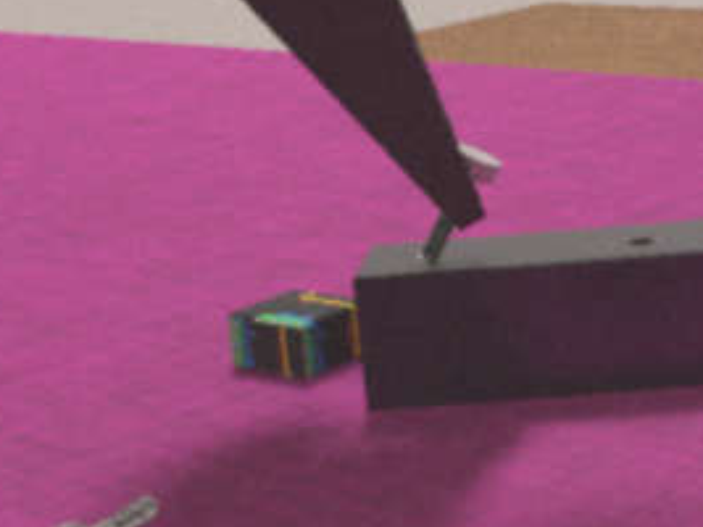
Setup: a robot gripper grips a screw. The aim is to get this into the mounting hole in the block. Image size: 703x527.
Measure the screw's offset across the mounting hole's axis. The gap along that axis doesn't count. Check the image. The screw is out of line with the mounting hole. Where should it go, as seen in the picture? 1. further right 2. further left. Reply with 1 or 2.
1

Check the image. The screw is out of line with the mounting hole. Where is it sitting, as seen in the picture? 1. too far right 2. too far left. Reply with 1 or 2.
2

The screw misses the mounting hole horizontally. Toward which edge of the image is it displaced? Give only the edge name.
left

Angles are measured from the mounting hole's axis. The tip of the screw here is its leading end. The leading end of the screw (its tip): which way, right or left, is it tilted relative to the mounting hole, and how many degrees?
Left, 30°

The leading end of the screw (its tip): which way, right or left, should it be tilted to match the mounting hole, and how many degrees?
Right, 30°
